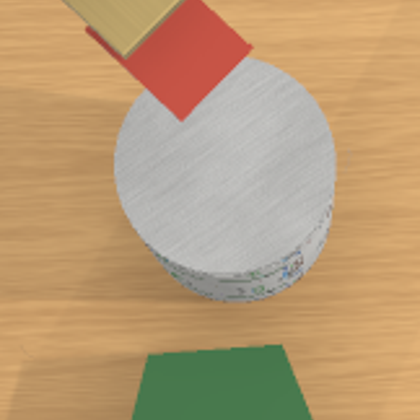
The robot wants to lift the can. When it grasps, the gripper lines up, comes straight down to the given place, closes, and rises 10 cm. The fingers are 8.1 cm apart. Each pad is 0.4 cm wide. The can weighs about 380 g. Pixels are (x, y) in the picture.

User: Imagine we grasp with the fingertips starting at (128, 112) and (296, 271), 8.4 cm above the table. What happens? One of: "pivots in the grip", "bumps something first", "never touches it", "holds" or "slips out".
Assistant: holds
